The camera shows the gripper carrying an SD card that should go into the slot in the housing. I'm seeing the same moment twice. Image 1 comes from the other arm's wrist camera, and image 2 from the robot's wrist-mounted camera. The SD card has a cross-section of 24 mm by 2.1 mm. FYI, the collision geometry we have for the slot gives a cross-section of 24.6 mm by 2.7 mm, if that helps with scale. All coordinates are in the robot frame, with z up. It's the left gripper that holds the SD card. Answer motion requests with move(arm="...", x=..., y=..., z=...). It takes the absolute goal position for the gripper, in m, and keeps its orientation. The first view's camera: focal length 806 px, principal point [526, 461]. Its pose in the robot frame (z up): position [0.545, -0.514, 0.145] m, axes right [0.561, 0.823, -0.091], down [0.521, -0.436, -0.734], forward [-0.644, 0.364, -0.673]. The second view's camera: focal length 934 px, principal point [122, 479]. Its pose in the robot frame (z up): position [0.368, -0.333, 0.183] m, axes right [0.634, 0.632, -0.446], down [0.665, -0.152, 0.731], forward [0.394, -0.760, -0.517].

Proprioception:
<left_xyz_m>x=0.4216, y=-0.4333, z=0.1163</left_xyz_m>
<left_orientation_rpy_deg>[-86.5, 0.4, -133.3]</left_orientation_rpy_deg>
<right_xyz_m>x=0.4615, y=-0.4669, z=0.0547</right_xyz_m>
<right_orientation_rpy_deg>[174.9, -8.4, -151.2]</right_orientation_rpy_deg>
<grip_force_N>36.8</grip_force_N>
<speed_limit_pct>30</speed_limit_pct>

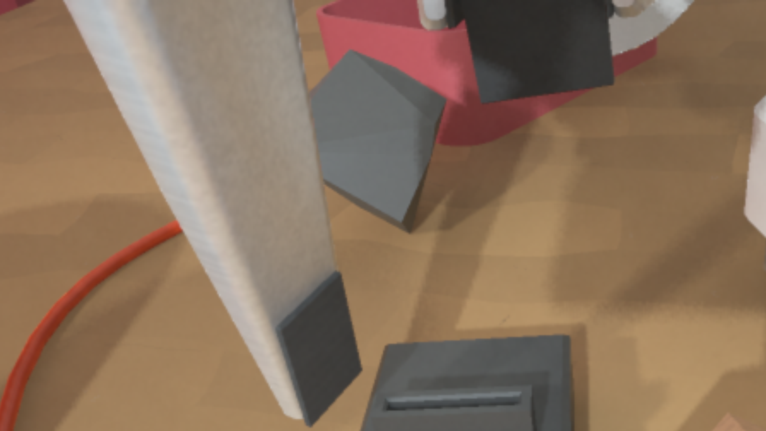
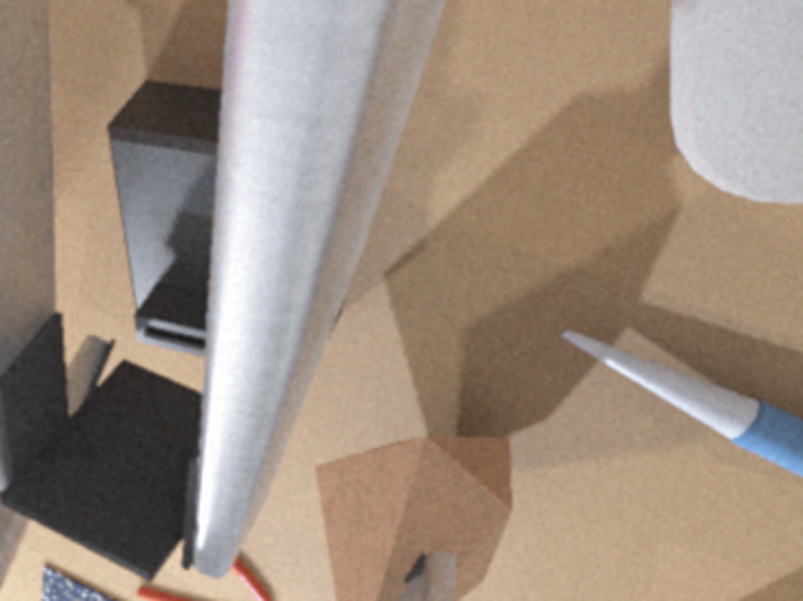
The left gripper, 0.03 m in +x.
move(arm="left", x=0.4516, y=-0.4333, z=0.1163)
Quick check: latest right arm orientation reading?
[174.9, -8.4, -151.2]
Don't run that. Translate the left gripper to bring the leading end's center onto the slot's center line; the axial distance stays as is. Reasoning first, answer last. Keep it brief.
Now at x=0.4216, y=-0.4333, z=0.1163
Move by x=0.0149, y=-0.0359, z=0.0000
x: 0.4216 + 0.0149 = 0.4365
y: -0.4333 - 0.0359 = -0.4692
z: 0.1163 + 0.0000 = 0.1163
So: move(arm="left", x=0.4365, y=-0.4692, z=0.1163)
